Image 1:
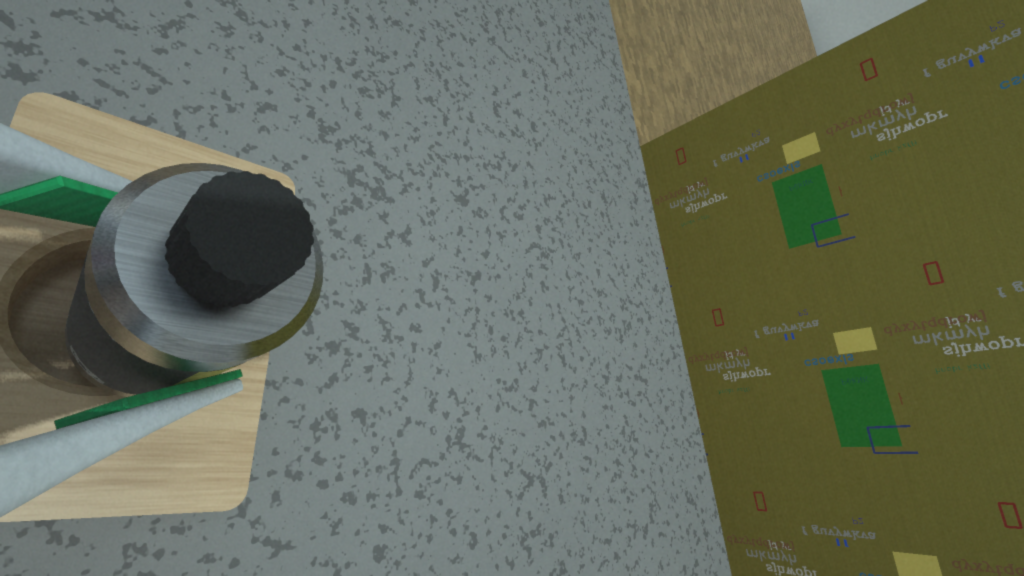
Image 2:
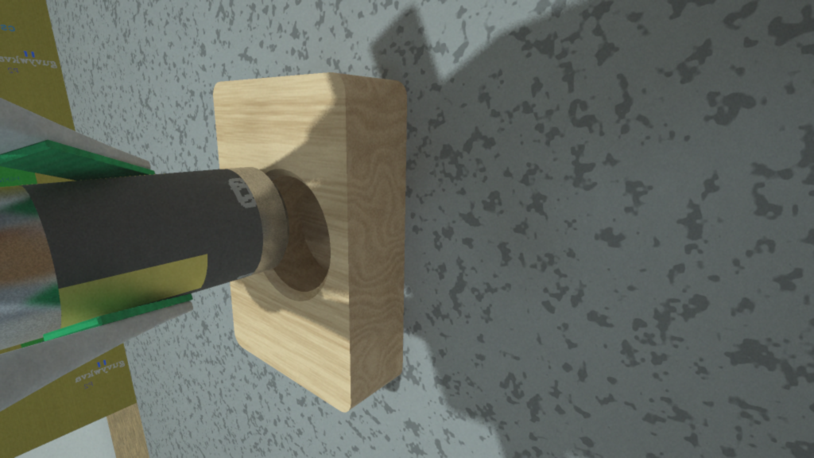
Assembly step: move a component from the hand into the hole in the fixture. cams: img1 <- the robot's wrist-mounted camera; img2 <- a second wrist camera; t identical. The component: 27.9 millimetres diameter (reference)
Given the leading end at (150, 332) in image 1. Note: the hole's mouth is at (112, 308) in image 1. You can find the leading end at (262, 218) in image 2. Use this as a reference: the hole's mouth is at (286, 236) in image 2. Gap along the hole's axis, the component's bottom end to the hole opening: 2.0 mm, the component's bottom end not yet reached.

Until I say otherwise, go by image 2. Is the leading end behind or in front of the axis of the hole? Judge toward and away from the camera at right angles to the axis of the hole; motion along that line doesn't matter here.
Behind
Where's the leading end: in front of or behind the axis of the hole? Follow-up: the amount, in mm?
Behind, 5.8 mm
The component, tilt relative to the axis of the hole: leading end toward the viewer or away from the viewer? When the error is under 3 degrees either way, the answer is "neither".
neither
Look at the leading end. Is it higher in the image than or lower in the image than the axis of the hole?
Higher
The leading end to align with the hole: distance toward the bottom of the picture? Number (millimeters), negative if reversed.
6.0
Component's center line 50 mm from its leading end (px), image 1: (210, 271)
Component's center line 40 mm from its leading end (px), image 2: (81, 252)
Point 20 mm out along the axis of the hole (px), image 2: (211, 253)
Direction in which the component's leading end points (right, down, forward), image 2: [0.63, -0.17, 0.76]
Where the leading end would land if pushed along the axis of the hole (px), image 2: (269, 216)
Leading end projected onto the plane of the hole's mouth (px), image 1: (148, 333)
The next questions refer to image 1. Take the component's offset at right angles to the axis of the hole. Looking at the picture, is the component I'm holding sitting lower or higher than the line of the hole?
lower
